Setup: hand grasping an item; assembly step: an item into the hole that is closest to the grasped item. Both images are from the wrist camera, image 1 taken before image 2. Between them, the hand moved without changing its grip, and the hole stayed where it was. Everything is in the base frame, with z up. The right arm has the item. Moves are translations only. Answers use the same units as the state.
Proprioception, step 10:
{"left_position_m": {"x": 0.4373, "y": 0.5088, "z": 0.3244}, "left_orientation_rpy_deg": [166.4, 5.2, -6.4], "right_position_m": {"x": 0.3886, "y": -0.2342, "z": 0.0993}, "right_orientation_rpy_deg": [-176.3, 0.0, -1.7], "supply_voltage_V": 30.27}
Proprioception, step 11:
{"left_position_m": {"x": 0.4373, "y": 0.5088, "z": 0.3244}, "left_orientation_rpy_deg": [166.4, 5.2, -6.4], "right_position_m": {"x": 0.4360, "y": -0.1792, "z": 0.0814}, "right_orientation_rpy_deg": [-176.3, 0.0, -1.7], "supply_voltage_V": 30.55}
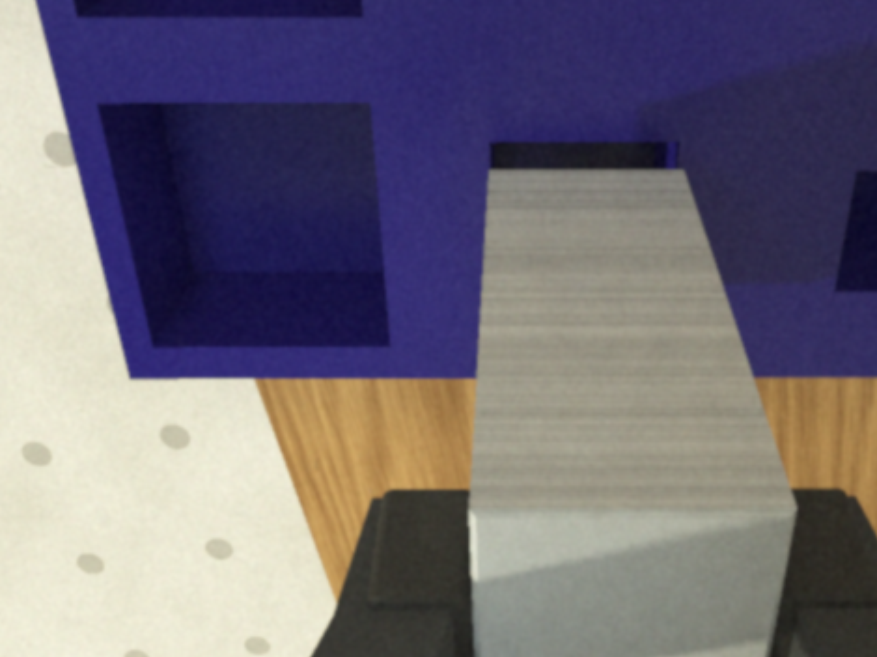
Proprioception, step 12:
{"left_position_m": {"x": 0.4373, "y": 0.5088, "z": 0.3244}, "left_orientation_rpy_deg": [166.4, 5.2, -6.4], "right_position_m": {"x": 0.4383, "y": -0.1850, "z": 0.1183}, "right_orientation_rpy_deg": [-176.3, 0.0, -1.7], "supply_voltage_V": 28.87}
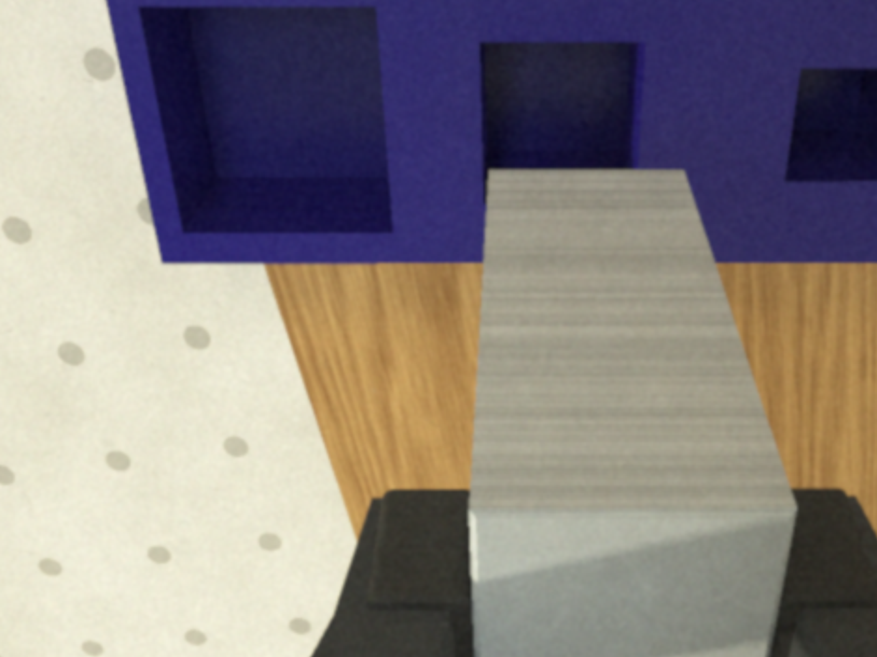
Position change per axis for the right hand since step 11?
{"x": 0.0023, "y": -0.0058, "z": 0.0369}
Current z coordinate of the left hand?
0.3244 m
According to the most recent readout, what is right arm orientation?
[-176.3, 0.0, -1.7]
